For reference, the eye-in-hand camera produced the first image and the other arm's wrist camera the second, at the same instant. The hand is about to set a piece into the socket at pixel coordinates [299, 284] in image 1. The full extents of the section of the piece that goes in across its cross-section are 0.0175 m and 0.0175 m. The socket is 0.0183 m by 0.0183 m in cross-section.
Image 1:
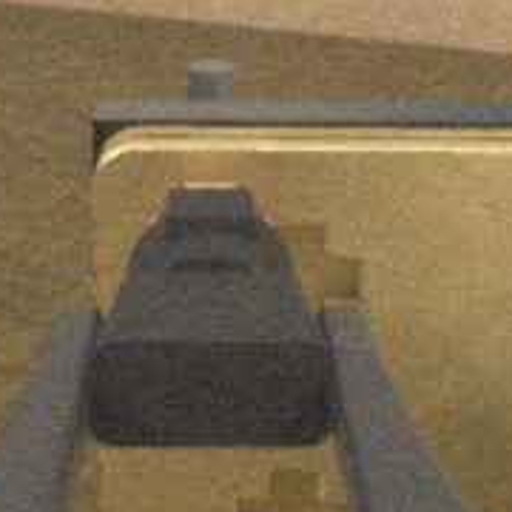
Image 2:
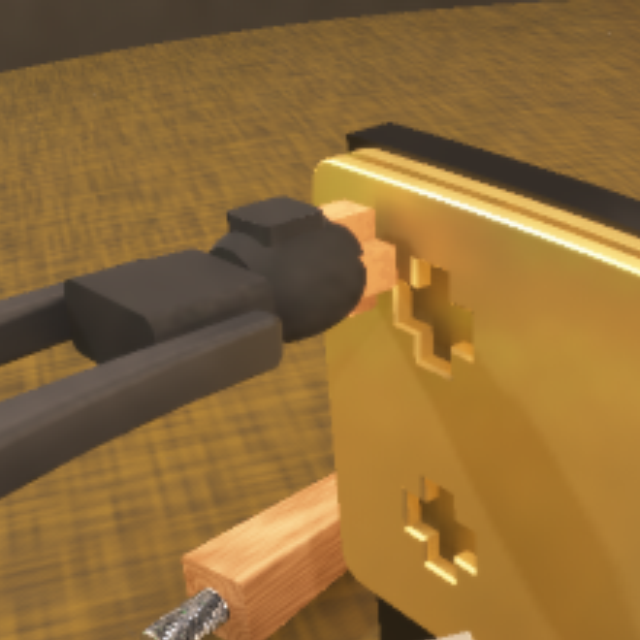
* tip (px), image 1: (210, 238)
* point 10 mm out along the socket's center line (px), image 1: (303, 314)
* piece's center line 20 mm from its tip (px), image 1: (210, 292)
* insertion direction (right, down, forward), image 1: [0.02, -0.28, 0.96]
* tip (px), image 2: (362, 252)
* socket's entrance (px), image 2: (431, 318)
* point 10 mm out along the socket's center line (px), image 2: (383, 337)
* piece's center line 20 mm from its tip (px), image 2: (263, 283)
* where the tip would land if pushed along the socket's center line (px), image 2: (376, 248)
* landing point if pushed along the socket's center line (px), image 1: (210, 230)
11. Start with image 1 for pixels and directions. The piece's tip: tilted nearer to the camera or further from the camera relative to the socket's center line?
further
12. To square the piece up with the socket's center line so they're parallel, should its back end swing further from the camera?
yes
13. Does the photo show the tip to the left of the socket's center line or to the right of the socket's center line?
left
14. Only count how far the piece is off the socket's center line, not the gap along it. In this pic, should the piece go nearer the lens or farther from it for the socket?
Farther
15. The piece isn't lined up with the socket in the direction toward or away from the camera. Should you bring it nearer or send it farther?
Farther
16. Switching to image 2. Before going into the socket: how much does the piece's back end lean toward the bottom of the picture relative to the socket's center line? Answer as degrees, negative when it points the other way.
-1.6
